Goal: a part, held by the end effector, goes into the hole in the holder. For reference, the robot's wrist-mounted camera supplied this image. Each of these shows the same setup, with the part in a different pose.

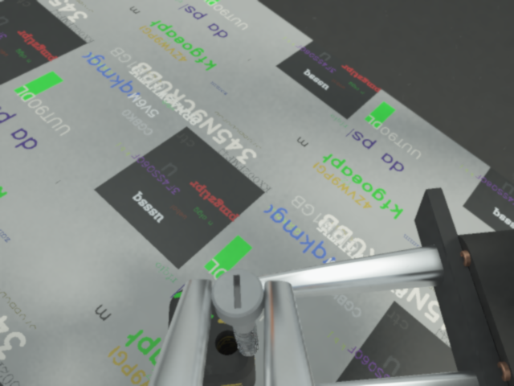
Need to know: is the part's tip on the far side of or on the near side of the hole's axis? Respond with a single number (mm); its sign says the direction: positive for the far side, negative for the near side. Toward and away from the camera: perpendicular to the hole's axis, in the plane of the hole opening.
-3

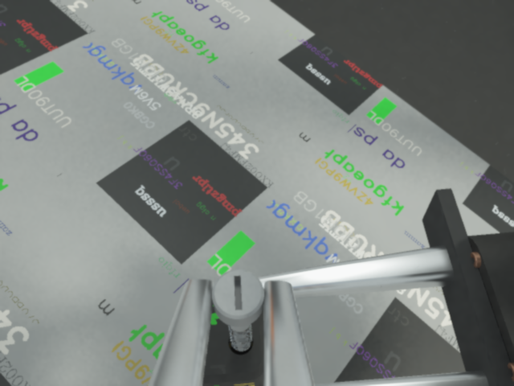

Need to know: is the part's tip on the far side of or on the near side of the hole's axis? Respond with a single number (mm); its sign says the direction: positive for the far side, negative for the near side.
0

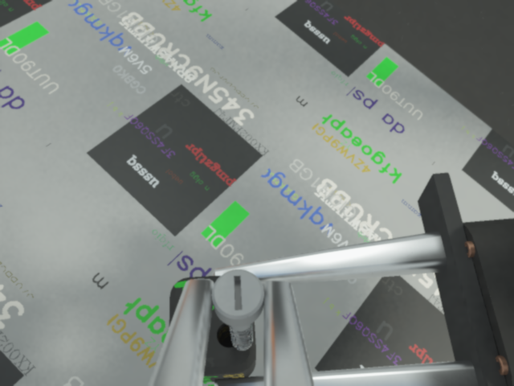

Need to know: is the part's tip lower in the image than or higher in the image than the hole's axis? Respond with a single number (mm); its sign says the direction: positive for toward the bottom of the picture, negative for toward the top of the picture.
2

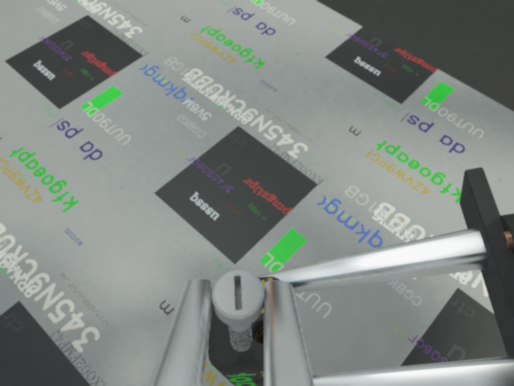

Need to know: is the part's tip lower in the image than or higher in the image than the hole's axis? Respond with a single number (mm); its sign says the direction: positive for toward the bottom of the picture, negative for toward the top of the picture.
5
